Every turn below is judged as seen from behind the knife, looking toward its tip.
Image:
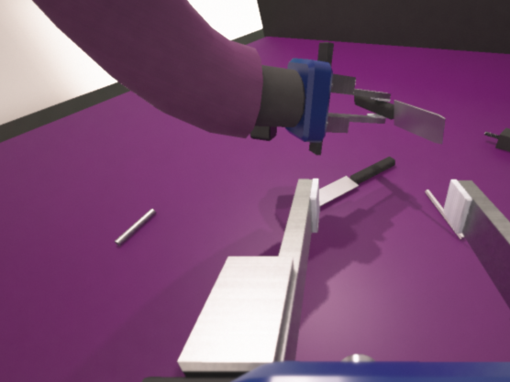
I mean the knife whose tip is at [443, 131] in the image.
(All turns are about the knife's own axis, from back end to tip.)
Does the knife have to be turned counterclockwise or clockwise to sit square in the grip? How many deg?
Counterclockwise, 20°
